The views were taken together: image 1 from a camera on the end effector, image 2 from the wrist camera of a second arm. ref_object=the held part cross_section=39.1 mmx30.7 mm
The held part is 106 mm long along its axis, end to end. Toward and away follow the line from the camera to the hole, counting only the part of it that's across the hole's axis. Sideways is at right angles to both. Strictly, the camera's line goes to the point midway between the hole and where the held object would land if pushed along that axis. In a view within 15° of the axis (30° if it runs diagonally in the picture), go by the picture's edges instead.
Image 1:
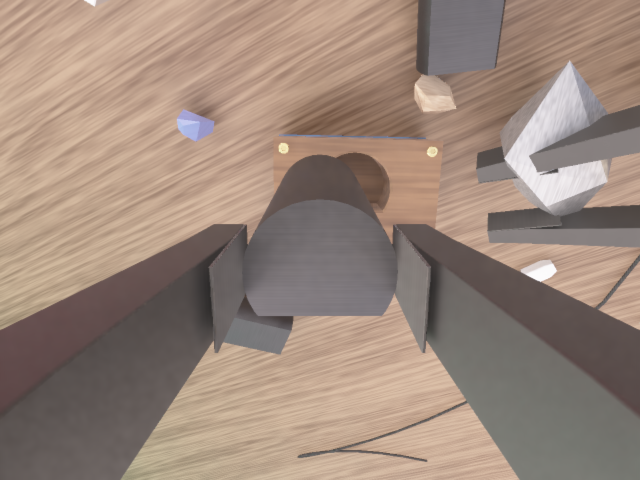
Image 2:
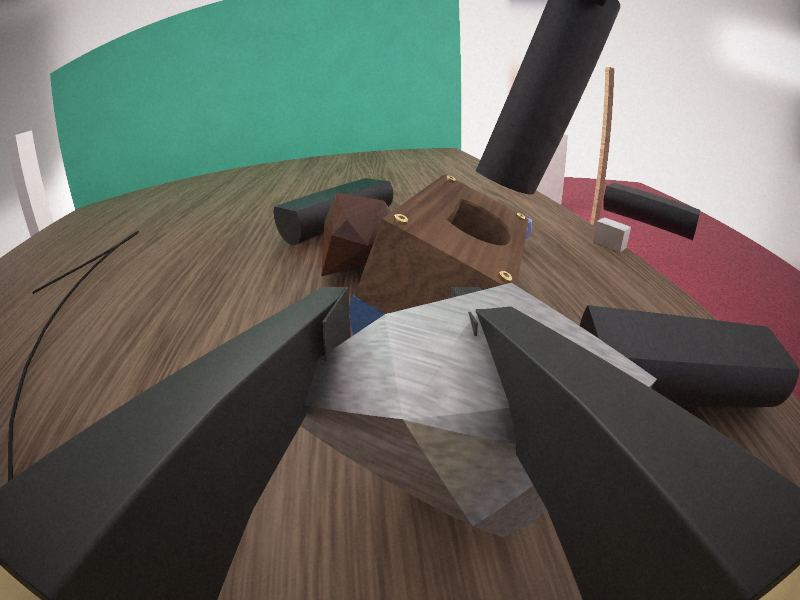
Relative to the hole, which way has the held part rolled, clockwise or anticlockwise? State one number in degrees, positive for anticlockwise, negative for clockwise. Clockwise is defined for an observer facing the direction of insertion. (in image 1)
1
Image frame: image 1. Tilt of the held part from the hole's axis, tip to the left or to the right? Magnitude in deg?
0°
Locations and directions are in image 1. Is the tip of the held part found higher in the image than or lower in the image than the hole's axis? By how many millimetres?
higher, 1 mm
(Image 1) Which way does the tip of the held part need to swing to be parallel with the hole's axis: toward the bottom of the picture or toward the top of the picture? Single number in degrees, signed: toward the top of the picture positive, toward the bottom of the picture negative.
-2
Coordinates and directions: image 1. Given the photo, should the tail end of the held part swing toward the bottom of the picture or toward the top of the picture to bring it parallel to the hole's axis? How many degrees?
up, 2°
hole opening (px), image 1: (354, 189)
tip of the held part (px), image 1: (319, 195)
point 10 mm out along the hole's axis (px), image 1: (355, 192)
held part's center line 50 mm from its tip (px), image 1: (319, 220)
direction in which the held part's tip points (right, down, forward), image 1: [0.00, -0.29, 0.96]
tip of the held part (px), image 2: (500, 174)
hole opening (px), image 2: (475, 219)
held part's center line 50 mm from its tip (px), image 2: (540, 86)
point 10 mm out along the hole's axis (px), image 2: (485, 202)
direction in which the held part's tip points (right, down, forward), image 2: [-0.30, 0.73, 0.61]
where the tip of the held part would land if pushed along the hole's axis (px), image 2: (482, 209)
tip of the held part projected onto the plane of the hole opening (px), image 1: (319, 188)
